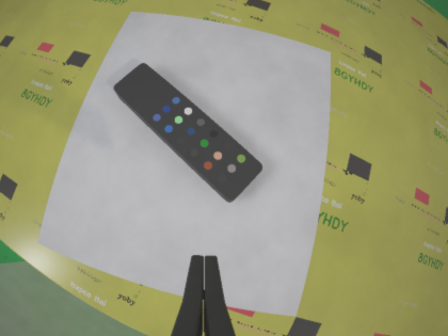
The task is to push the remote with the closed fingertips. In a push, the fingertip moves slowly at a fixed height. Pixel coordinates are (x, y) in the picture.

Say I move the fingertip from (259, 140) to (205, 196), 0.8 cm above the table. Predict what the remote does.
It slides, and turns clockwise by about 35° (seen from above).
